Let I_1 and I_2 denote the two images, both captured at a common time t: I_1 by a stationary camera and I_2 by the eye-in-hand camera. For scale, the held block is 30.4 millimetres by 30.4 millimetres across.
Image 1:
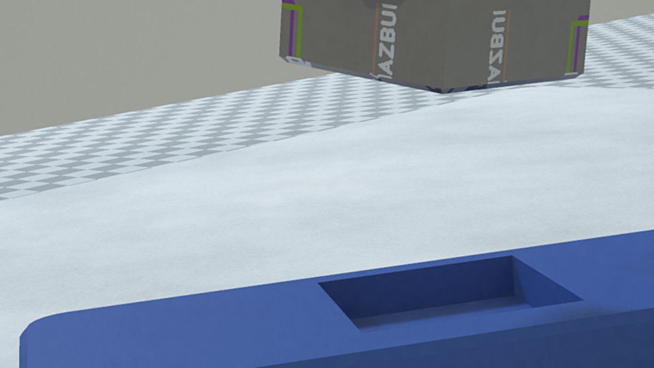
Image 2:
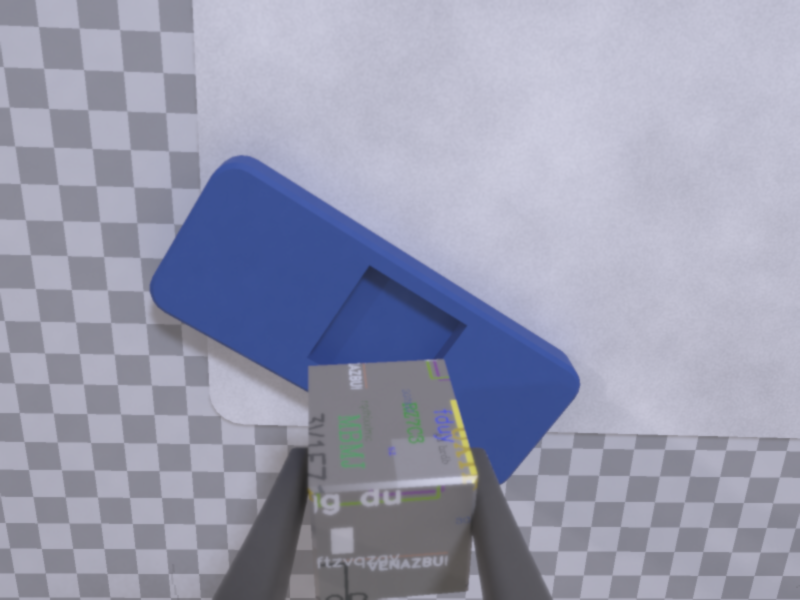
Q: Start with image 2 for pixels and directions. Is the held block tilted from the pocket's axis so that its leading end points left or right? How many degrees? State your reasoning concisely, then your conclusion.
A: Leading end at [376, 414]
30 mm back along its center line: [388, 507]
If it were straight, that would be at [378, 490]
The difference has a component of 10.1 px right
At about 5.06 px/mm, that's 10.1 / 5.06 = 2.0 mm
Its back end leans asin(2.0 / 30) = 4° that way, so its leading end points left
Answer: Left, 4 deg
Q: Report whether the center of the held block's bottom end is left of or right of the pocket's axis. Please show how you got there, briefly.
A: Leading end at [376, 414], pocket at [386, 341]
Gap along the axis ≈ 33.2 mm
Pushed straight in, it lands at [375, 355]
Its miss has a component of 11.7 px left
Scale that way ≈ 3.63 px/mm
Offset = 11.7 / 3.63 = 3.2 mm
Answer: Left
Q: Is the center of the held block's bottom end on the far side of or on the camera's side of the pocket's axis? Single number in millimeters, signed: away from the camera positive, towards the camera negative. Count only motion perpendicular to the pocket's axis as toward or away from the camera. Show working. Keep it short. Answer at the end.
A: Image 2: leading end at [376, 414], pocket at [386, 341]
Image 1: leading end at [431, 70], pocket at [443, 291]
Let g be the gap along the axis, d the offset away from image 2's camera, and s the offset to the right in image 2
s ≈ -3.2 mm
In image 2 it looks 17.0 mm out along the axis: 0.4 g + 0.91 d + 0.02 s = 17.0
In image 1 it looks 31.0 mm out along the axis: 0.97 g - 0.16 d + 0.19 s = 31.0
Solving: g = 33.3 mm, d = 4.1 mm
Answer: 4.1
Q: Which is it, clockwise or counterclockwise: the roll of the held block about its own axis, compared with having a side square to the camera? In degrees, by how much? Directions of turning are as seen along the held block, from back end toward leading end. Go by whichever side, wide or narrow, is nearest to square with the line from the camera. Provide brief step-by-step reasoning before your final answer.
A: Across its leading end, its midline runs from [315, 418] to [437, 411]
Square to the camera, that would run from [315, 423] to [437, 406]
So it's rolled about 6° clockwise
Answer: Clockwise, 6 deg
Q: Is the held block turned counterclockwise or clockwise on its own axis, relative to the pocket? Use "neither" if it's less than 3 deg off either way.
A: Counterclockwise
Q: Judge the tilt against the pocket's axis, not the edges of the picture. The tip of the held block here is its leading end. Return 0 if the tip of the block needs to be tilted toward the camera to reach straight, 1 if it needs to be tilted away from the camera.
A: 1
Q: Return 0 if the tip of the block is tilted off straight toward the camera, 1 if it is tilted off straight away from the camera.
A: 0
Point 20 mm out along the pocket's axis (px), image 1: [432, 158]
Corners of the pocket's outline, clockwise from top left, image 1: [317, 282], [511, 255], [584, 300], [362, 333]
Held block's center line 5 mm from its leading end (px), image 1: [433, 35]
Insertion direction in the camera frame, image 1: [0.10, 0.98, 0.17]
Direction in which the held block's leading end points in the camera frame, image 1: [-0.06, 0.97, 0.22]
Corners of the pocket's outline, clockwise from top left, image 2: [369, 265], [467, 325], [402, 412], [306, 357]
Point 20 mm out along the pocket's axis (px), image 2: [388, 374]
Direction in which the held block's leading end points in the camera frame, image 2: [-0.11, -0.48, 0.87]
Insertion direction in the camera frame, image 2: [-0.04, -0.35, 0.94]
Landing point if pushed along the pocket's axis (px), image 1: [450, 299]
